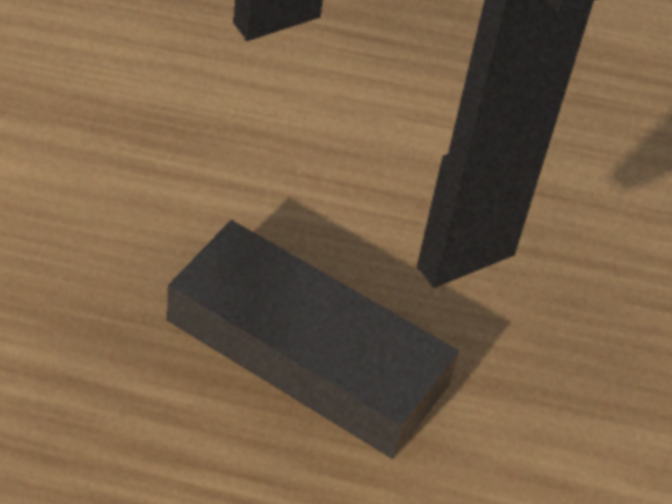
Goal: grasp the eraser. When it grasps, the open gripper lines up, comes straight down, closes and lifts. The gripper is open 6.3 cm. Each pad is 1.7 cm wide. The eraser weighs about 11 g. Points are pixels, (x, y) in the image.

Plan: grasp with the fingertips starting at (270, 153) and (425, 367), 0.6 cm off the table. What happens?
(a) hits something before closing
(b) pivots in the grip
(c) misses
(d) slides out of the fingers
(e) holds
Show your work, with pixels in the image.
Way in: a finger hits the eraser at (393, 369).
Answer: a
